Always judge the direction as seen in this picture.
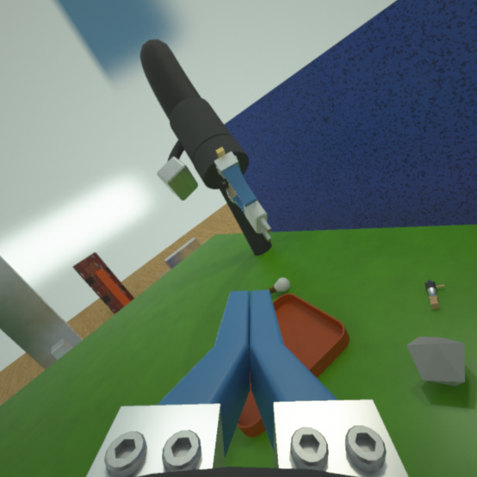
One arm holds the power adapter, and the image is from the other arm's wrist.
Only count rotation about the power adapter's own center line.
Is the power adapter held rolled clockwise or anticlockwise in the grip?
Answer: Clockwise
